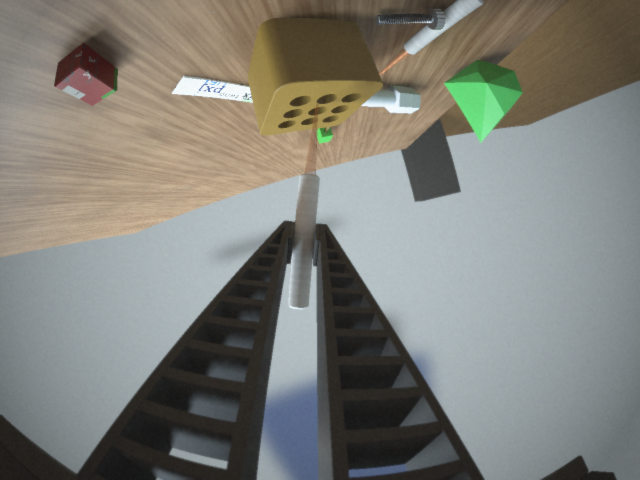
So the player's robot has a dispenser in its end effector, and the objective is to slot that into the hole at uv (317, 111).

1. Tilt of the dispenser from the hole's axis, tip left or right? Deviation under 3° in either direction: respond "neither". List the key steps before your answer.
Tip at (317, 104)
50 mm back along its center line: (308, 194)
If it were straight, that would be at (342, 192)
The difference has a component of 32.8 px left
At about 2.0 px/mm, that's 32.8 / 2.0 = 16.4 mm
Its rear end leans asin(16.4 / 50) = 19° that way, so its tip points right
So: right

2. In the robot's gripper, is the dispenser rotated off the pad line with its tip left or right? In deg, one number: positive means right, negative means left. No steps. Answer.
0

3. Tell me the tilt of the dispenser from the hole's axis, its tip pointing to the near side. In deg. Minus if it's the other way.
-8

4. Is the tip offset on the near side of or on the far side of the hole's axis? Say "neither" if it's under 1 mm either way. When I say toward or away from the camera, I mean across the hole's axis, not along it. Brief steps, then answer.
Tip at (317, 104), hole at (317, 111)
Gap along the axis ≈ 0.4 mm
Pushed straight in, it lands at (317, 103)
Its miss has a component of 7.2 px to the near side
Scale that way ≈ 0.67 px/mm
Offset = 7.2 / 0.67 = 10.7 mm
So: near side
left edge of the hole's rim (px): (308, 113)
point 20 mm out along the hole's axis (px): (326, 142)
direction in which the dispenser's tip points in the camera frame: [0.09, -1.00, 0.00]
